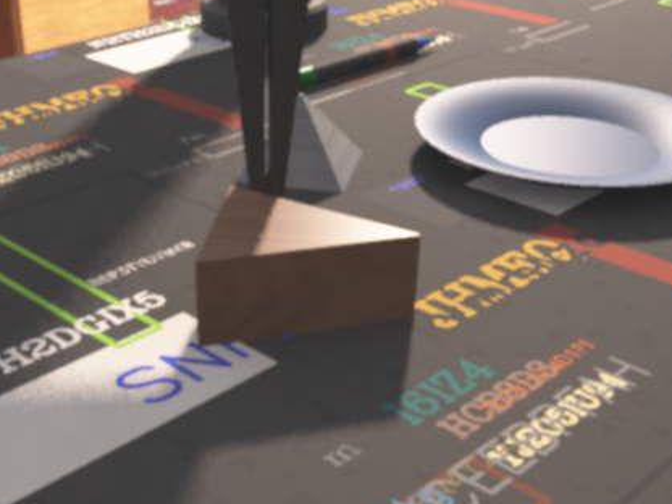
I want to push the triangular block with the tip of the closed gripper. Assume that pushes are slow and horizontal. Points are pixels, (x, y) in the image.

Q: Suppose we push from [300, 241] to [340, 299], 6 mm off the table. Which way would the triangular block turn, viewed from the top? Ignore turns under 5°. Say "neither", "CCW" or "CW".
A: CW
